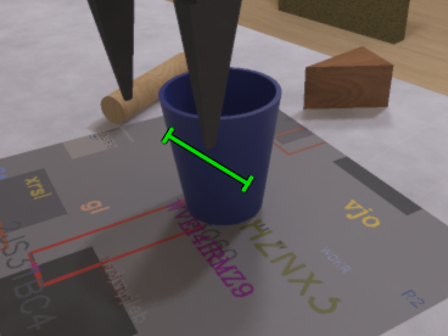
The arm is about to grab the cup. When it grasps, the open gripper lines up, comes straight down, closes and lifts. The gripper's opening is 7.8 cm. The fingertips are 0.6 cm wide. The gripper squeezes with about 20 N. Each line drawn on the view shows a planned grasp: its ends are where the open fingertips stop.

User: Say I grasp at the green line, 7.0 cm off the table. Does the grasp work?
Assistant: No.
